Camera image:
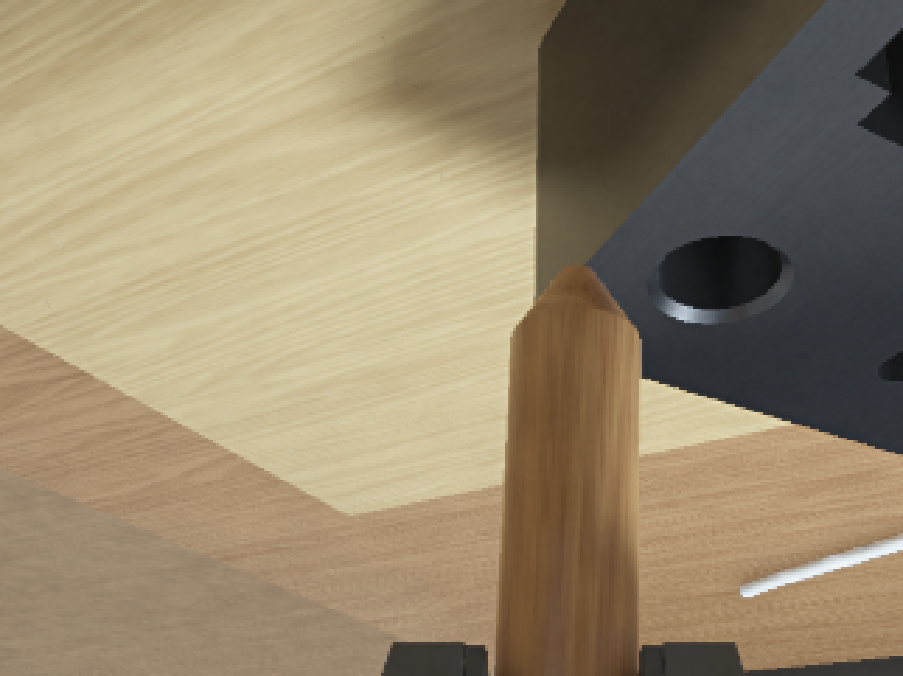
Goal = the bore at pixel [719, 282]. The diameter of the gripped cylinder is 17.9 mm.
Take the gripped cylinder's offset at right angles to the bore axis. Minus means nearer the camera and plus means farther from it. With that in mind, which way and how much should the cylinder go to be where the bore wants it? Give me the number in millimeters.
+20.0 mm
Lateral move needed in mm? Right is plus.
21.3 mm
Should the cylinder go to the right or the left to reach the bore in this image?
The right
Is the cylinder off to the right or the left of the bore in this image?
The left
